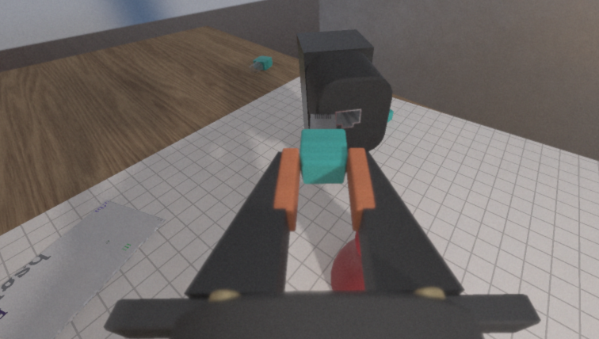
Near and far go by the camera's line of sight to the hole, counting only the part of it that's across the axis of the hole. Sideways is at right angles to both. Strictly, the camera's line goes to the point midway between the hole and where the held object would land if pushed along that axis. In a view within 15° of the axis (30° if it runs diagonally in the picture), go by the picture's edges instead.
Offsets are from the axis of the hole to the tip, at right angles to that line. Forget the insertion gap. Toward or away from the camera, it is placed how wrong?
Too much toward the camera
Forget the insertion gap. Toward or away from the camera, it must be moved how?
Away from the camera
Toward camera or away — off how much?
5.4 mm toward the camera.
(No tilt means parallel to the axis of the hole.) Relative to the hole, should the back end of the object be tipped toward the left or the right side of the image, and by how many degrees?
Toward the right side, 10 degrees
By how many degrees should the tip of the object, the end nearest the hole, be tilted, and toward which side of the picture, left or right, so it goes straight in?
10° to the left
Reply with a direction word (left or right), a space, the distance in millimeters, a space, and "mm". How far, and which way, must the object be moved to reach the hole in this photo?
right 11.8 mm
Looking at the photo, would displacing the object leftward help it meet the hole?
No
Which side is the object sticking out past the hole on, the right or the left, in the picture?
left
